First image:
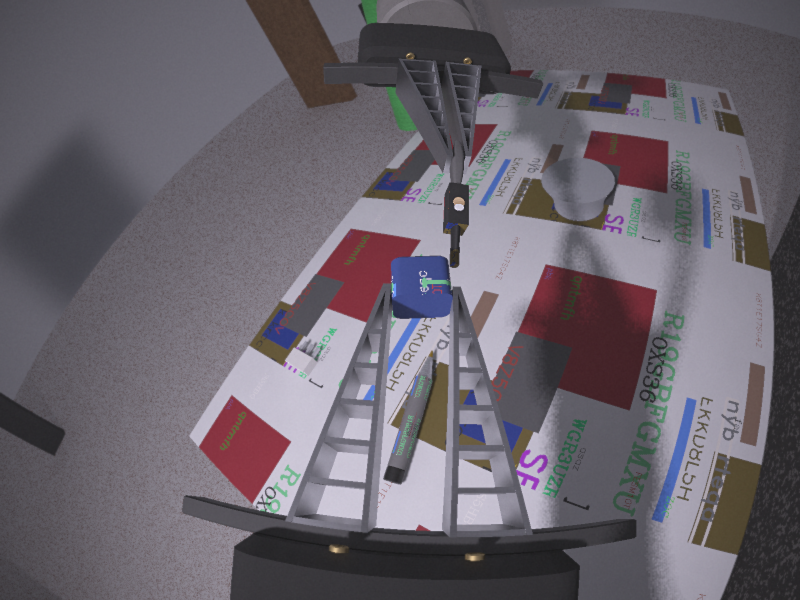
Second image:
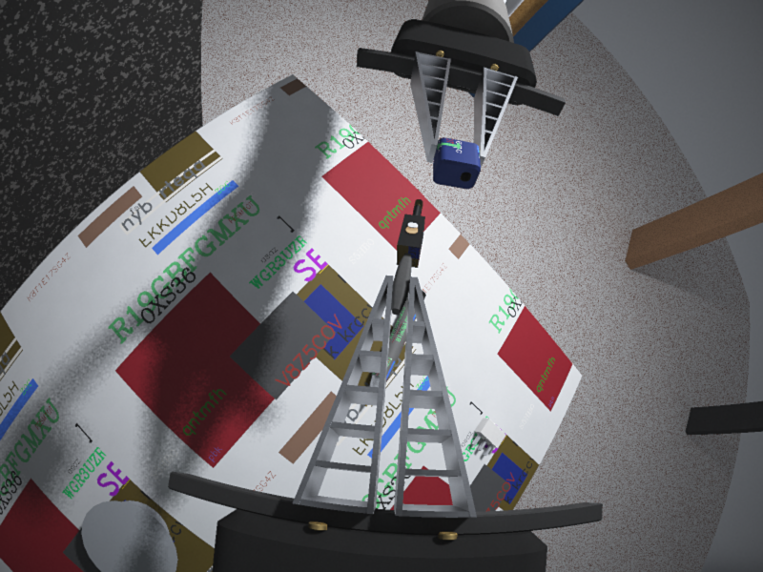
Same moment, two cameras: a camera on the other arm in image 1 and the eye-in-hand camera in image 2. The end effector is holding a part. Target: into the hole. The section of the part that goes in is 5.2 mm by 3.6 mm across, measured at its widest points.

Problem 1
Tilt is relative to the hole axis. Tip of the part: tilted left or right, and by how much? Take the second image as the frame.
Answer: Right by 4°
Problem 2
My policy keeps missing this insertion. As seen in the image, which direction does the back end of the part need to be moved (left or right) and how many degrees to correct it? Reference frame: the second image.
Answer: Right, 4 degrees
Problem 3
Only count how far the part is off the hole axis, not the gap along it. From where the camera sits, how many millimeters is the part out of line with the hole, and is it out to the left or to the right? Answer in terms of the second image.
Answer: 21.1 mm, to the left
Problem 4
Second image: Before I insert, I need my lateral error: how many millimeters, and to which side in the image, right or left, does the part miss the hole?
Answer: 21.1 mm, left
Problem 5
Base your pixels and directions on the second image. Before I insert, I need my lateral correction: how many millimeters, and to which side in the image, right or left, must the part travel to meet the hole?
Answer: 21.1 mm, right
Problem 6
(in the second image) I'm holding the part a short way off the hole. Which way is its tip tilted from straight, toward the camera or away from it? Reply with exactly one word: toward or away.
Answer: away
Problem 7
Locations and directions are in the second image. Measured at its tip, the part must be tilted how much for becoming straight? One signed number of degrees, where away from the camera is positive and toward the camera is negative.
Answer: -16°
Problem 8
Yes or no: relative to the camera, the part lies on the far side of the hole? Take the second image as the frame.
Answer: Yes
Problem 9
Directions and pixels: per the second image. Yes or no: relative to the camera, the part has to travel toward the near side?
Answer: Yes
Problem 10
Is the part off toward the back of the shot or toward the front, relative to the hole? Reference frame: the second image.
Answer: Toward the back
